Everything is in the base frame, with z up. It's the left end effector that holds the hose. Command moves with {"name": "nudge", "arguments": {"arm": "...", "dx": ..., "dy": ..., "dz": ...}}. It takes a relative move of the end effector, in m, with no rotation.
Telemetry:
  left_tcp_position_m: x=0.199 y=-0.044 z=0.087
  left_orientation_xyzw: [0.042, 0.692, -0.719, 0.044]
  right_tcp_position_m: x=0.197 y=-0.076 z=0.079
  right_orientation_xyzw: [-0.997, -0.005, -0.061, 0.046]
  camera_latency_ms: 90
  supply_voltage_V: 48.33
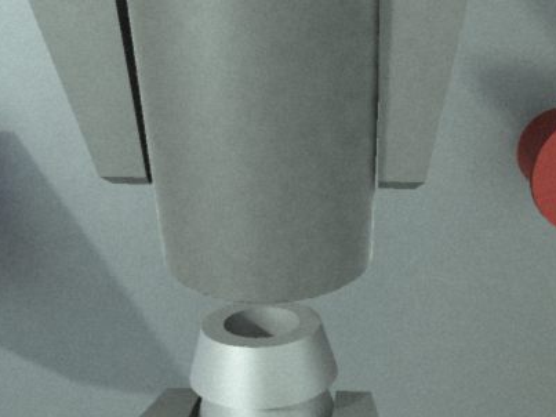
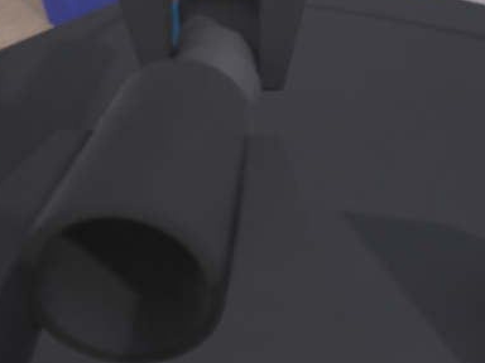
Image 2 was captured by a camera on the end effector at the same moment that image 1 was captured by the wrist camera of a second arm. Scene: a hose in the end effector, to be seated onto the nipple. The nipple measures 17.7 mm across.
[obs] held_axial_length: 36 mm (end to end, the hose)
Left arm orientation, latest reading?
[0.042, 0.692, -0.719, 0.044]

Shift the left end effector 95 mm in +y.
{"name": "nudge", "arguments": {"arm": "left", "dx": 0.000, "dy": 0.095, "dz": 0.000}}
